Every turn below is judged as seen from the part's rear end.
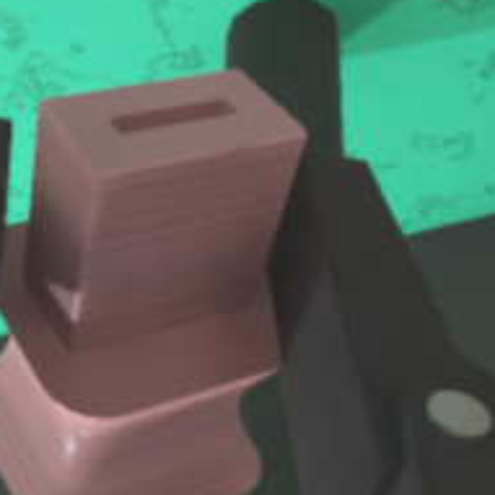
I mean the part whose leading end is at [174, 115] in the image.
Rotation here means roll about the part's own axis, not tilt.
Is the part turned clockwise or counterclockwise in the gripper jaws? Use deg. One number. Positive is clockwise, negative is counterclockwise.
28.4
